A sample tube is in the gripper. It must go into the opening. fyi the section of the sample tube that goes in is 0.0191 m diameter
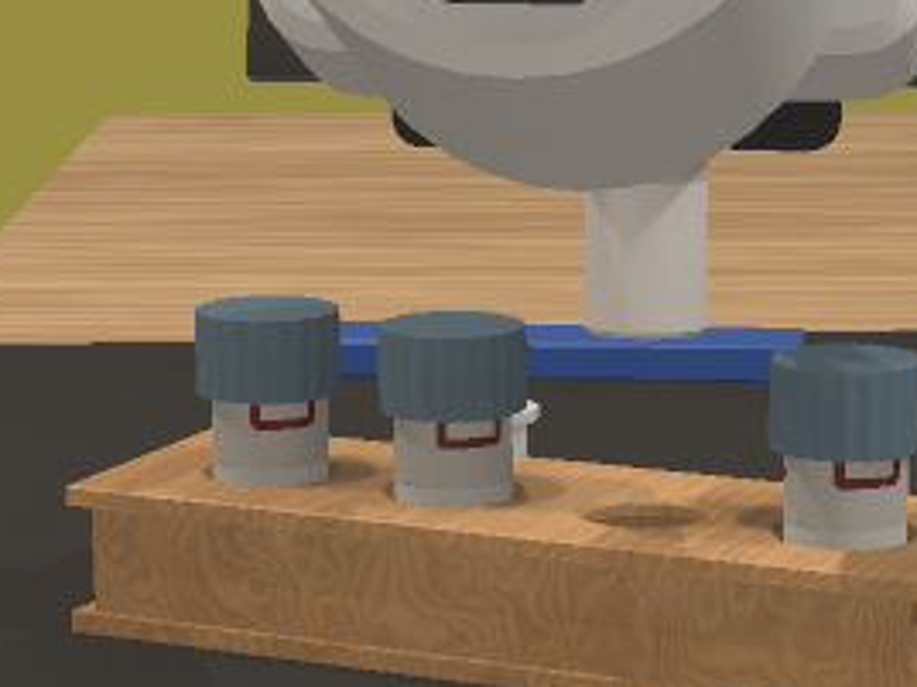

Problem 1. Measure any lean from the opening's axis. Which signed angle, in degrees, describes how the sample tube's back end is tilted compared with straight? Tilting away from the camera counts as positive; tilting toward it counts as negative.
+4°
